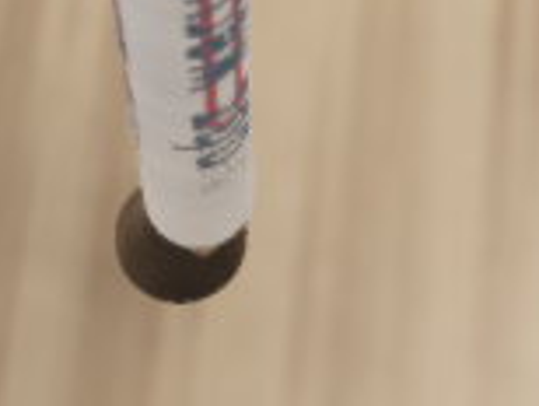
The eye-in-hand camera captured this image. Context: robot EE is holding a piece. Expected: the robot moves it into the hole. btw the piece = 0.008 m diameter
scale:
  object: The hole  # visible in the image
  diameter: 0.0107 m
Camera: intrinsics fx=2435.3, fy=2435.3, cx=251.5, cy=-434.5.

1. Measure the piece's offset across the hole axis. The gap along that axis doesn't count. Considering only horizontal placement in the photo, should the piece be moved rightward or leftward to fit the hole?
It should be moved leftward.

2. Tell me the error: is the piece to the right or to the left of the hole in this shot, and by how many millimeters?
To the right, 1.9 millimeters

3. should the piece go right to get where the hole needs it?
no

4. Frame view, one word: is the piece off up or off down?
down
